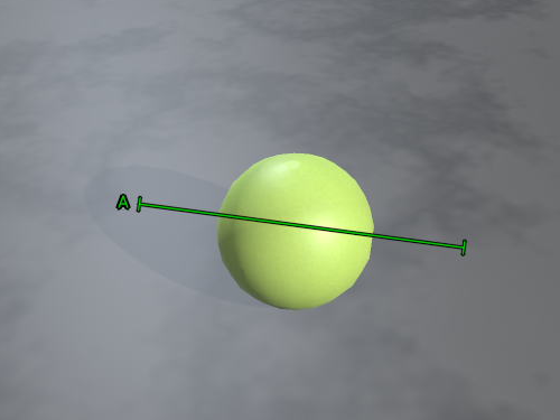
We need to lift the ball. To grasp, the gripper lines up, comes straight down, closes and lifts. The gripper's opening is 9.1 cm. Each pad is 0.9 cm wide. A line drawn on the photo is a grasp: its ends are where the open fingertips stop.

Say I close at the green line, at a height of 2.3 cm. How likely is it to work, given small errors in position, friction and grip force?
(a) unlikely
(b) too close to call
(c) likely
c
